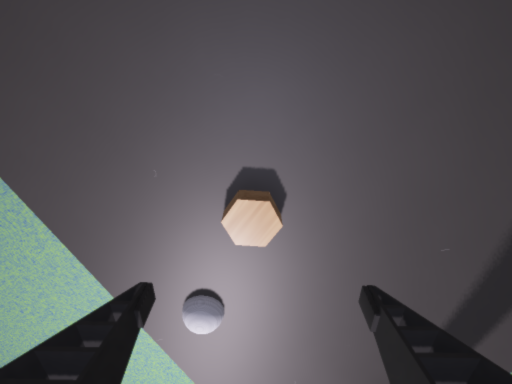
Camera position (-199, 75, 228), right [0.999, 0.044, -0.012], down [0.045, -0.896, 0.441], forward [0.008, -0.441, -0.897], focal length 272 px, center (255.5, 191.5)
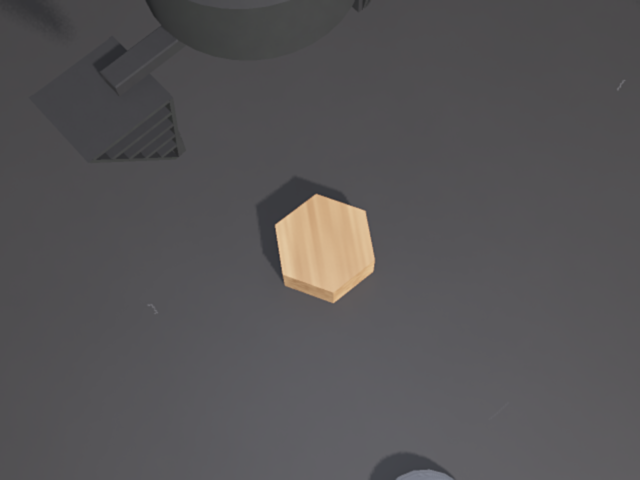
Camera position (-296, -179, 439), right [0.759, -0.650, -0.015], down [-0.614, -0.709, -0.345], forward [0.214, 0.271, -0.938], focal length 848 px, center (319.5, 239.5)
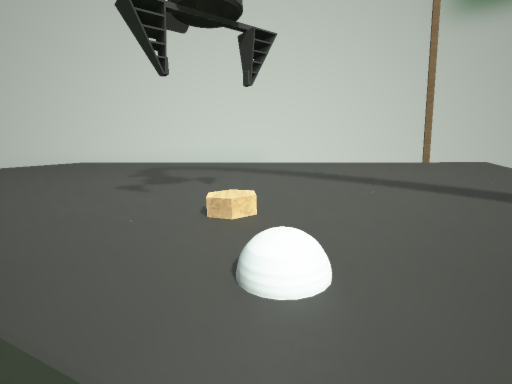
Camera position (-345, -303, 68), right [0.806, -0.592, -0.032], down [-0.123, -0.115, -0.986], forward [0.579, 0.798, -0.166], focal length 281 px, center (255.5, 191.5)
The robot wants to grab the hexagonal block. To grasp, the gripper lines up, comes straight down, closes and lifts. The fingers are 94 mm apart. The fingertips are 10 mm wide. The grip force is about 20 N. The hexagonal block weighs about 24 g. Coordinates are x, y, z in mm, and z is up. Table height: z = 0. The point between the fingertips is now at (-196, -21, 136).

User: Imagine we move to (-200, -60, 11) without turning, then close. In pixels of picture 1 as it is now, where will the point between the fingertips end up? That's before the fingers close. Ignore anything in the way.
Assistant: (252, 218)

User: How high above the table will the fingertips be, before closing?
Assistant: 11 mm

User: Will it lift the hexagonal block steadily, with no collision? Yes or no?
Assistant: Yes
